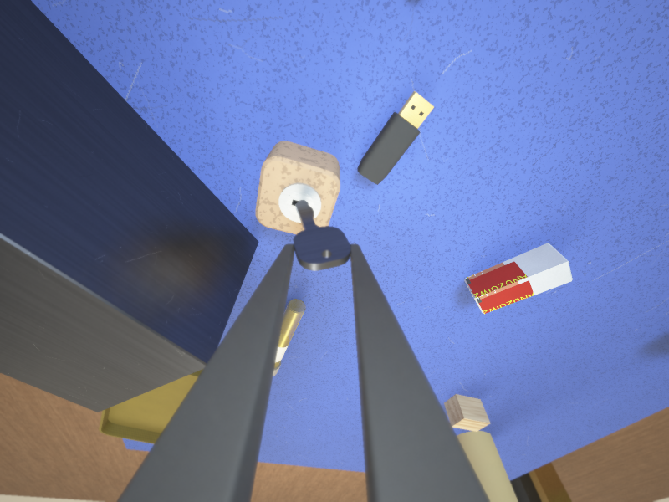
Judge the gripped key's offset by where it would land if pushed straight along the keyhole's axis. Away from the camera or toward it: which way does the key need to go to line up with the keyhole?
away
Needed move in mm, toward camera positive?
-2.3 mm
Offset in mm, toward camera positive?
2.3 mm
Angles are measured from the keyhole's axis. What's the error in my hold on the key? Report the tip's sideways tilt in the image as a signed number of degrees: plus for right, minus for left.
-19.4°
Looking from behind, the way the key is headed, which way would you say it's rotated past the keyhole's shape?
Counterclockwise.
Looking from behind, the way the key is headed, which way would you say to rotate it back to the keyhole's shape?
Clockwise.
